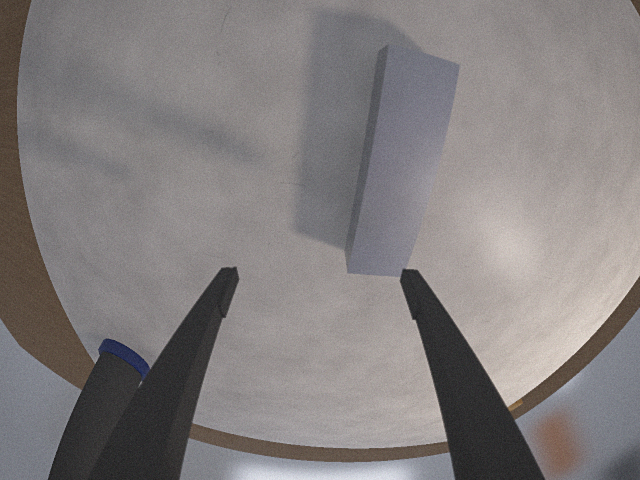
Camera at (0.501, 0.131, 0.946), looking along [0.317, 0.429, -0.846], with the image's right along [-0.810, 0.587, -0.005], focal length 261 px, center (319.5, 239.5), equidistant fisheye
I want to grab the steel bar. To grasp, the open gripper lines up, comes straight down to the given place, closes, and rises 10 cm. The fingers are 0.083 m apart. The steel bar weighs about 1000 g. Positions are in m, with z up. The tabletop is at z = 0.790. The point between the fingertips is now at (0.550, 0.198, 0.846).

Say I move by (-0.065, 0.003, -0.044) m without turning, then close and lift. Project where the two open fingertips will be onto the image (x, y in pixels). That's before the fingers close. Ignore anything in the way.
(343, 175) and (469, 183)

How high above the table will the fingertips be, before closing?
0.012 m

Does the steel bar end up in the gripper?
Yes.
